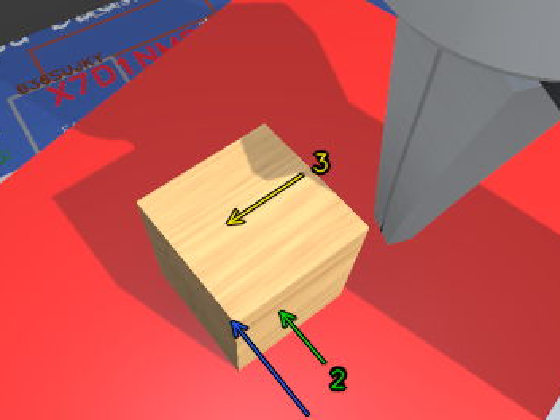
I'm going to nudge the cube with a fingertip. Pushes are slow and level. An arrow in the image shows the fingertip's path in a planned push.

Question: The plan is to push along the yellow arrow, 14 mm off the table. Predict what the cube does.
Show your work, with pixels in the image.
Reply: The push goes from (302, 175) to (228, 223).
In the image, it goes mostly left.
The center of mass is at (250, 254). Projected to the push's height, it's at (250, 271).
The push's line passes above the center of mass.
Pushing left, above the center of mass, turns it counterclockwise.
Answer: It slides, and turns counterclockwise by about 35° (seen from above).
